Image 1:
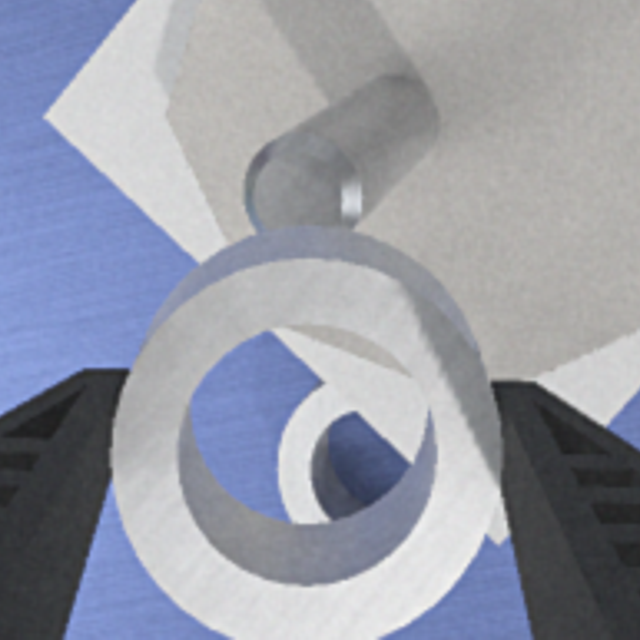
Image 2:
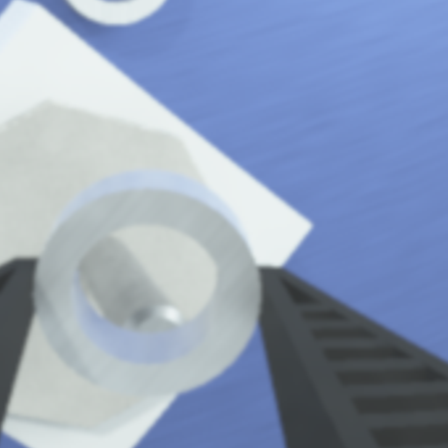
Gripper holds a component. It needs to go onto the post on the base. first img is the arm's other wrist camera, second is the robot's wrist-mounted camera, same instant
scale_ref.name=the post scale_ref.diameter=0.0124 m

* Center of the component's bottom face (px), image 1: [309, 403]
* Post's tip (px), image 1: [297, 198]
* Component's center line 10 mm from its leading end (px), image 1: [307, 444]
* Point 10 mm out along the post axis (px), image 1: [269, 220]
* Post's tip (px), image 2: [156, 341]
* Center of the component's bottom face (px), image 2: [148, 270]
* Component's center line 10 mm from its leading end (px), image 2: [147, 291]
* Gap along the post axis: 9.8 mm
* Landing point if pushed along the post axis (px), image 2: [134, 252]
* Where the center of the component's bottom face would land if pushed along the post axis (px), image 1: [335, 369]
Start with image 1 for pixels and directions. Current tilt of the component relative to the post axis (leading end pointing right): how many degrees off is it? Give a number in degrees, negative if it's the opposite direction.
-14
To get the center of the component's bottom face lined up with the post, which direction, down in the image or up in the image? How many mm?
16.7 mm up
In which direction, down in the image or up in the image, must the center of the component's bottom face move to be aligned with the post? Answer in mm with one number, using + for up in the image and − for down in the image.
16.7
